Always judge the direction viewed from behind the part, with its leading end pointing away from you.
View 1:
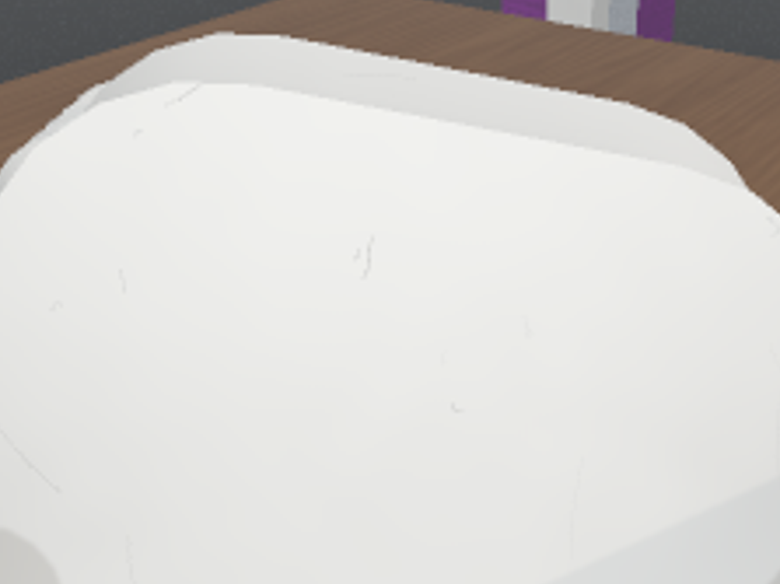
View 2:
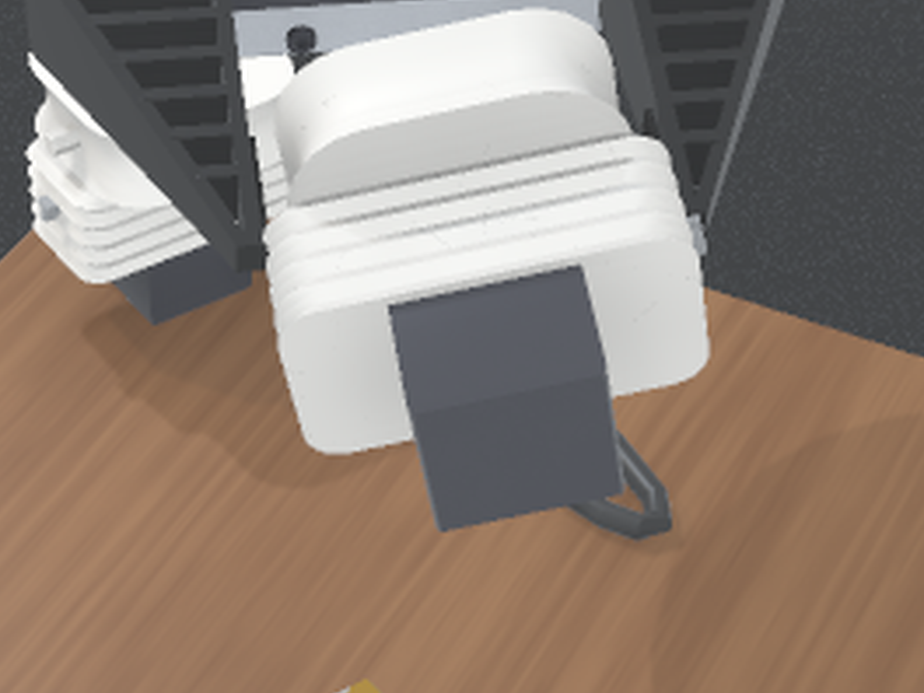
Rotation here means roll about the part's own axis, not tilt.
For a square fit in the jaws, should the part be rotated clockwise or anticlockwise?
Anticlockwise
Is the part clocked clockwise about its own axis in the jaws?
Yes
